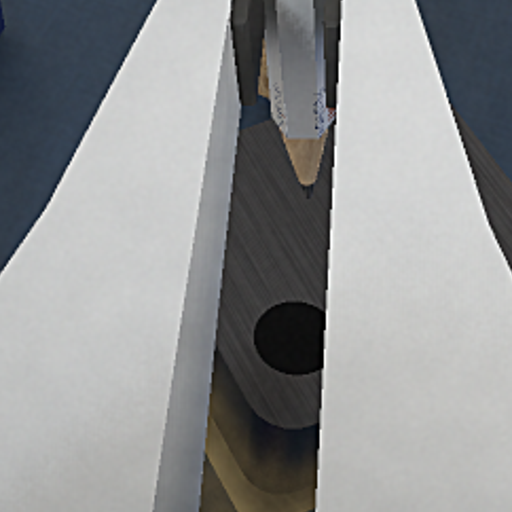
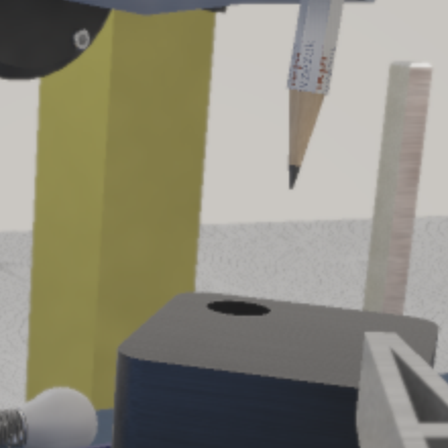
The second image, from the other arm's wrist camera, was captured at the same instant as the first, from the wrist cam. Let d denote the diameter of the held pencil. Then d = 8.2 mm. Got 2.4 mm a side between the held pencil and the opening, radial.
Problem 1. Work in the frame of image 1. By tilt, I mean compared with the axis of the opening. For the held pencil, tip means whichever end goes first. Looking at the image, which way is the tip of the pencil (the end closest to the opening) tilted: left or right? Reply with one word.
right
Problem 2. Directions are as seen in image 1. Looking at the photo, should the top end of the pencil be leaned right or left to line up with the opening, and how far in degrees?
Right, 6°
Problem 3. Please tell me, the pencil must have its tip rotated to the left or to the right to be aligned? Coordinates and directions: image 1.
To the left.
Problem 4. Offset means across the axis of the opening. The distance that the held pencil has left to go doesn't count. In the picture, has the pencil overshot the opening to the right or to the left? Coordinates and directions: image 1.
It has overshot to the left.
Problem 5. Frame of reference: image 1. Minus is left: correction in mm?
1 mm
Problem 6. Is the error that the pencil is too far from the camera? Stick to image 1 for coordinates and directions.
Yes
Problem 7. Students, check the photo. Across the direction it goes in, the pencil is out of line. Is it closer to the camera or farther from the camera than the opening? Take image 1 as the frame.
Farther
